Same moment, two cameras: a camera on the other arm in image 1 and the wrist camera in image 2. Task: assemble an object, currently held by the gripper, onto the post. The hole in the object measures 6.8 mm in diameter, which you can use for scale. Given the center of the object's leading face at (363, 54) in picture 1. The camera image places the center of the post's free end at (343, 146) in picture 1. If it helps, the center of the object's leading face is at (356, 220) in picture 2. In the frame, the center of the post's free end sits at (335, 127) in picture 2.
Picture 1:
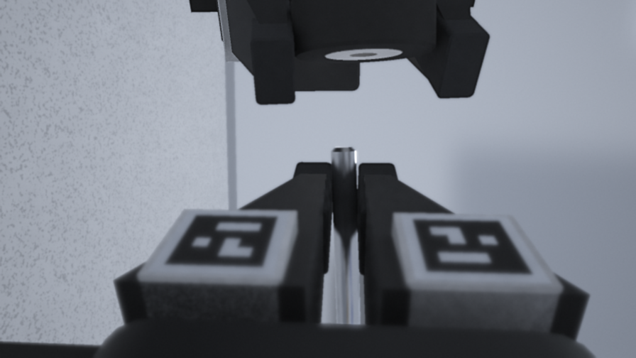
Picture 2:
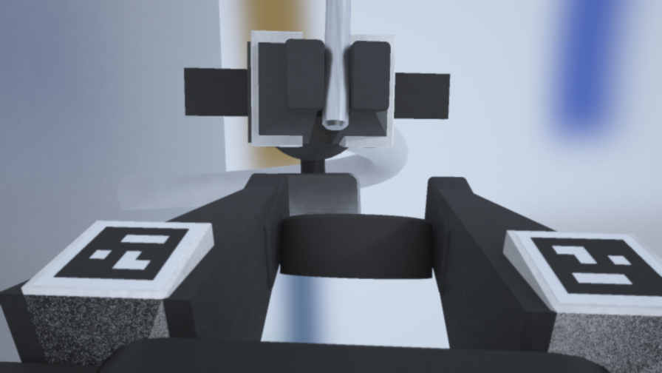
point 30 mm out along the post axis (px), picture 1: (339, 21)

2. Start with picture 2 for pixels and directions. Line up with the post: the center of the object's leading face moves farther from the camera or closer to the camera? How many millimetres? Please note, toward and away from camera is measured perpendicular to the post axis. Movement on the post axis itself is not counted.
0 mm

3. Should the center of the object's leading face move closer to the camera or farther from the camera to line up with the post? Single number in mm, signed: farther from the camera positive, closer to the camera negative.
0
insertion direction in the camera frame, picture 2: [0.03, -0.99, 0.17]

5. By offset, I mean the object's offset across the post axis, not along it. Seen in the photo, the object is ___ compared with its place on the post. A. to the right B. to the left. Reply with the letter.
A

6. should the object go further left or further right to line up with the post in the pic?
further left
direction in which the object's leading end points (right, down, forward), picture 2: [0.03, -0.99, 0.17]
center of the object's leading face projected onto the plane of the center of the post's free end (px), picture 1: (365, 145)
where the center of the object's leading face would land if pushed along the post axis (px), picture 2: (358, 128)
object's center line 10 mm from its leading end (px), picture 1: (362, 12)
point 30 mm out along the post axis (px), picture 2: (331, 254)
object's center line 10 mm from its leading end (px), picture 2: (355, 264)
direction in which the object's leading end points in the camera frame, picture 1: [0.04, 0.99, 0.13]
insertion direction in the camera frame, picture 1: [0.04, 0.99, 0.13]

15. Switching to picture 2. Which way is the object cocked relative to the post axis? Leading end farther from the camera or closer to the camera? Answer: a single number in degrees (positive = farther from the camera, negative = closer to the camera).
0

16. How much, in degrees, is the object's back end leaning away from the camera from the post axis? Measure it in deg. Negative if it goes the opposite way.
0

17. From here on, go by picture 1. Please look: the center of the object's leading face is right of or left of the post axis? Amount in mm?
5 mm right
